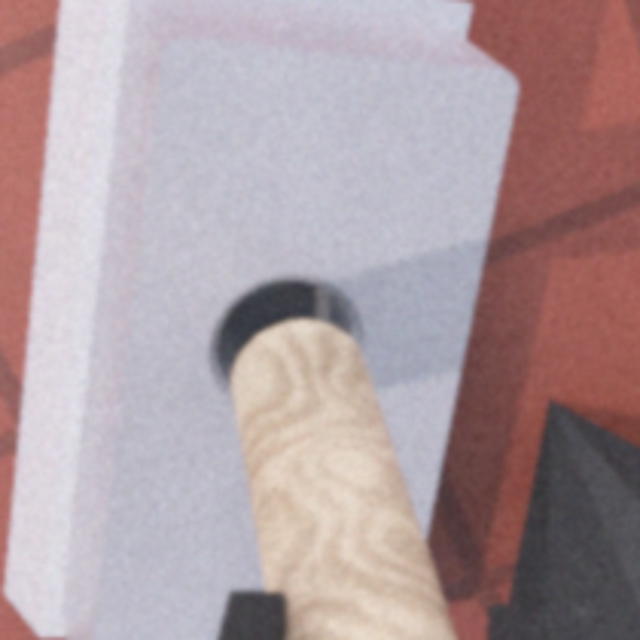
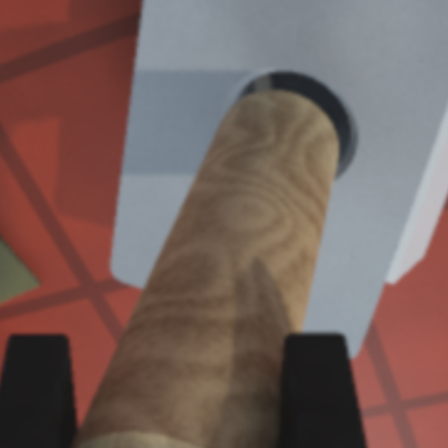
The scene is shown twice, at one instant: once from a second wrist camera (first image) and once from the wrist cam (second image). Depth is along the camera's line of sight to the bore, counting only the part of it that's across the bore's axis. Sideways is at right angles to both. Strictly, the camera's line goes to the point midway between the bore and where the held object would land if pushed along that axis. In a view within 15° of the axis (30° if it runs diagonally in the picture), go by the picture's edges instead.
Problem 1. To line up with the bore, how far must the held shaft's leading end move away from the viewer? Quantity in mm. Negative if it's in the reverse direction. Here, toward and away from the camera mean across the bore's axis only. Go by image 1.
-1.1
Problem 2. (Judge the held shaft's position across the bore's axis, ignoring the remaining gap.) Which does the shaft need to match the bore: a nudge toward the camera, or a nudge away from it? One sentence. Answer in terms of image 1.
It needs a nudge toward the camera.
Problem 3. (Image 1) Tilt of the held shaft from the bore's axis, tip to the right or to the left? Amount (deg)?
7° right
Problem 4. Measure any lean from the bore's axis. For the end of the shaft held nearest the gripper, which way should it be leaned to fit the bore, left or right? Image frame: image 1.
right
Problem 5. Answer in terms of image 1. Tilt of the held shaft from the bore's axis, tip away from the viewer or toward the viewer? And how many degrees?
0°
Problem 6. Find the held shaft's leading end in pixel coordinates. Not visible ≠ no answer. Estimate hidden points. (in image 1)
[298, 374]
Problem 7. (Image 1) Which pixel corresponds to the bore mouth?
[287, 348]
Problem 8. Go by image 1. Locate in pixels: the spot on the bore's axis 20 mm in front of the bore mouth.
[322, 412]
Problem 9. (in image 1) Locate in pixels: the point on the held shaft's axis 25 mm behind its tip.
[323, 475]
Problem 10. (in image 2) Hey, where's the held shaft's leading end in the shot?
[278, 142]
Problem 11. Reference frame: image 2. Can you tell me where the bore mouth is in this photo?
[288, 130]
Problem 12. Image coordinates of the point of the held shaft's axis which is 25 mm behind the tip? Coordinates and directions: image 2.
[251, 224]
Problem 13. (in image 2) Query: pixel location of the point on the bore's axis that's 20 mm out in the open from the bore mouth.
[254, 194]
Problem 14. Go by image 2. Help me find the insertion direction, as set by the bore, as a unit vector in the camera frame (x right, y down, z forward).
[0.35, -0.64, 0.69]
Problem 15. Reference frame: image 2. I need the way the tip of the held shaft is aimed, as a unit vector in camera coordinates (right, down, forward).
[0.24, -0.61, 0.75]
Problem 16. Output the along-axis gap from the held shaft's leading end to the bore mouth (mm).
6.2
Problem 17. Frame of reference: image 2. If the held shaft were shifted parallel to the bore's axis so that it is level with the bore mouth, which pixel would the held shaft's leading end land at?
[288, 124]
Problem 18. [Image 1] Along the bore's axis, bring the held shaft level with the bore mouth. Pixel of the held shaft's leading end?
[288, 355]
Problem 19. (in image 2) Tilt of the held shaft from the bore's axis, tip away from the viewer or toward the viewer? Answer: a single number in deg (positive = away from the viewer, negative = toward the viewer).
6
